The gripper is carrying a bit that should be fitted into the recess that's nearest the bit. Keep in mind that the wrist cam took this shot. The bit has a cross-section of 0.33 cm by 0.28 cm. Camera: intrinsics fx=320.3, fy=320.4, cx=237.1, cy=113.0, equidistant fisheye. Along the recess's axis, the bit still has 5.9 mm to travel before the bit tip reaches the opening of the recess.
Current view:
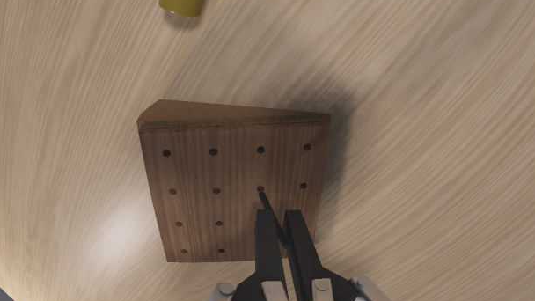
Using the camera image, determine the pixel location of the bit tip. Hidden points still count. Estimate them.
(261, 193)
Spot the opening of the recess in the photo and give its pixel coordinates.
(260, 188)
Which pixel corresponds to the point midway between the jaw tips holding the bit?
(277, 219)
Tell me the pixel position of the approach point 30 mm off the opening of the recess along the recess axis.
(267, 232)
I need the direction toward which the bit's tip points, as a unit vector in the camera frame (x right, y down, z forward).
[-0.29, -0.56, 0.78]
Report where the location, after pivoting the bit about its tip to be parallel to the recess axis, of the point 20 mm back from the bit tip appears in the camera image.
(266, 223)
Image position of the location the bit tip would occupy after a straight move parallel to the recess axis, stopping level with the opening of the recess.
(260, 186)
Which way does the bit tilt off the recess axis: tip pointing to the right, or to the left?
Left
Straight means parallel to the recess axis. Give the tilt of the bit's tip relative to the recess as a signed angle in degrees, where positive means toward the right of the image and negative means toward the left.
-12.4°
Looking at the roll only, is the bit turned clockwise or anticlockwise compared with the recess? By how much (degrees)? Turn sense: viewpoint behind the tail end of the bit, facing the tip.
Can't tell exactly from this view: somewhere between 35.0° clockwise and 9.0° anticlockwise. A closer look or another angle would help.
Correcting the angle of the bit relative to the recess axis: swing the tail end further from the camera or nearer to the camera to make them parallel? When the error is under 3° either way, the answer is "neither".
Nearer
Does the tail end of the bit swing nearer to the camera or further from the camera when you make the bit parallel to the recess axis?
Nearer
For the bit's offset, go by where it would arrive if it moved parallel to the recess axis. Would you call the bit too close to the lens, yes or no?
Yes
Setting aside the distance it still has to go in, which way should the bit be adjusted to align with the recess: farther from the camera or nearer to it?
Farther
